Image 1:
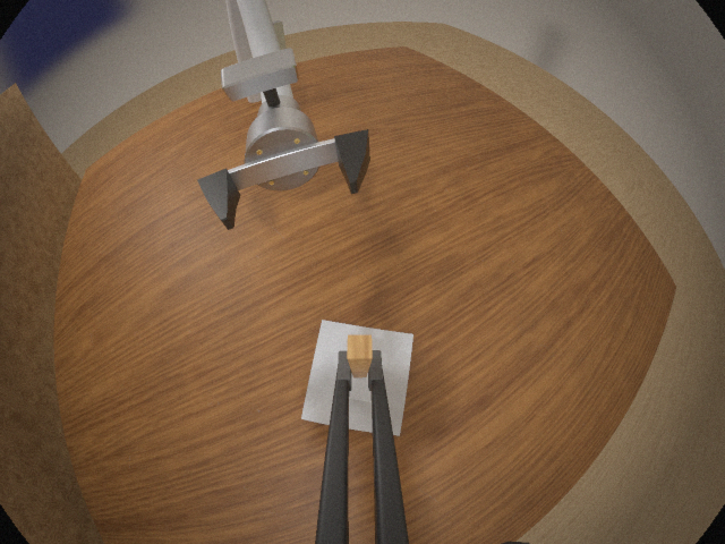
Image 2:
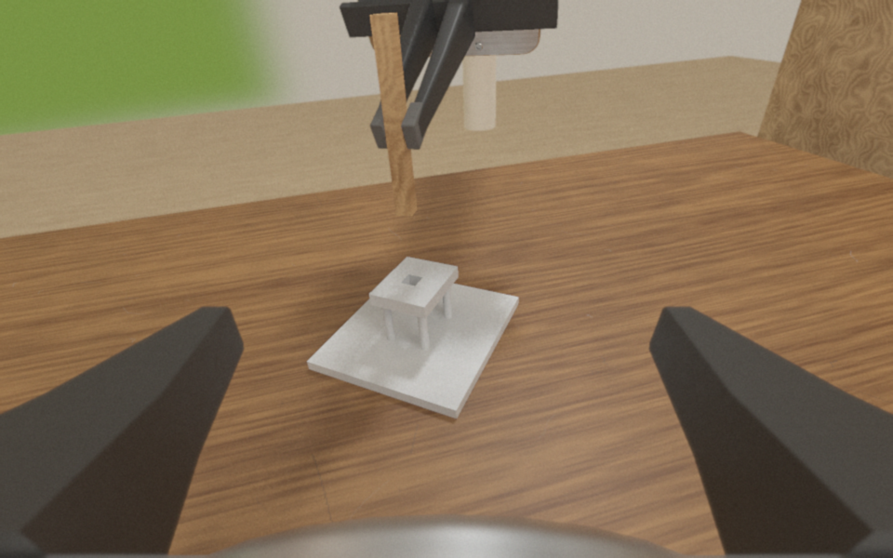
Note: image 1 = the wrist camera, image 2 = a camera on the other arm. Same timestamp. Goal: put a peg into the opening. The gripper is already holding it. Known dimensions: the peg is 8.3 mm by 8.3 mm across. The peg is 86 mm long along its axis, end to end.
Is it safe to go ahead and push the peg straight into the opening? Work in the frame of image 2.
Not yet. Twist the peg 10.0° clockwise, as seen from its back end. Move the peg 0.002 m to the left and 0.001 m nearer to the camera. Then guide it straight in.
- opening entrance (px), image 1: [361, 373]
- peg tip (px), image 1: [359, 371]
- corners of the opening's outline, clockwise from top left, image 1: [356, 367], [367, 369], [365, 380], [354, 378]
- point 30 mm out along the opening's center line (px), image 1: [361, 369]
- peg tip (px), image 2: [406, 212]
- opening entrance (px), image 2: [411, 280]
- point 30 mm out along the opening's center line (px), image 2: [405, 231]
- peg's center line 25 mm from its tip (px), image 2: [401, 163]
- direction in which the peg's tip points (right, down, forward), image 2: [0.06, 0.84, 0.55]
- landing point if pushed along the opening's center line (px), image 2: [414, 278]
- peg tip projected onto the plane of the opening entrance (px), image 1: [359, 376]
